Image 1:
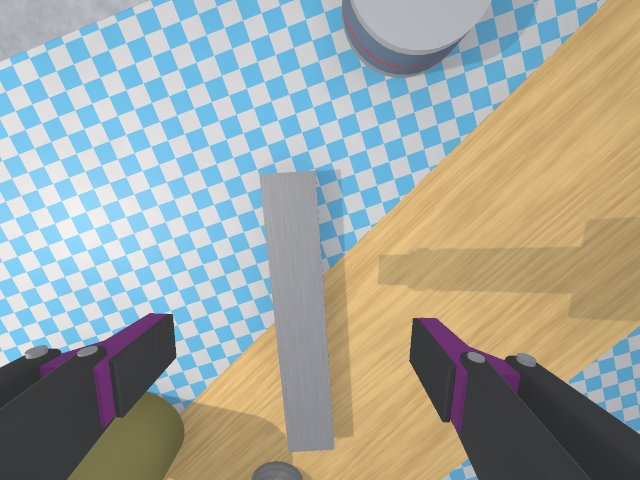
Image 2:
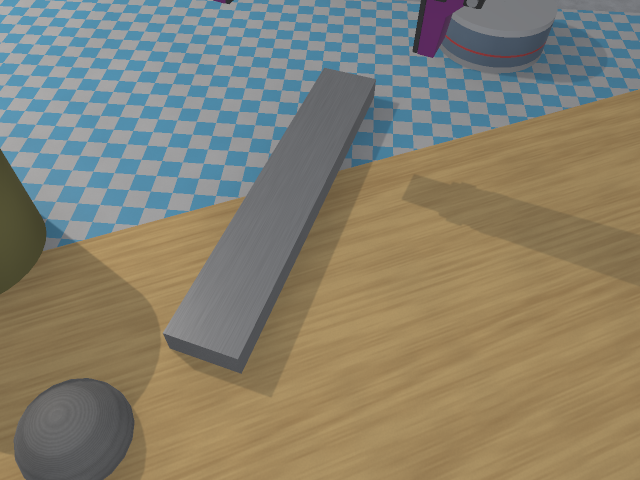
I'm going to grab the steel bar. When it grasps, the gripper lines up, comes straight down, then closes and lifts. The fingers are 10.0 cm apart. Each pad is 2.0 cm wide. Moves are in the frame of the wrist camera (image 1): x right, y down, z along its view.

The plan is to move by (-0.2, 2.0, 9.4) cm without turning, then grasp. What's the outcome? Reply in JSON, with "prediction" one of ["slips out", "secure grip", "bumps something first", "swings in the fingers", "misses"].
{"prediction": "secure grip"}

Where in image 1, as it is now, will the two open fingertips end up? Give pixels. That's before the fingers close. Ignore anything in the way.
(239, 316) and (365, 318)
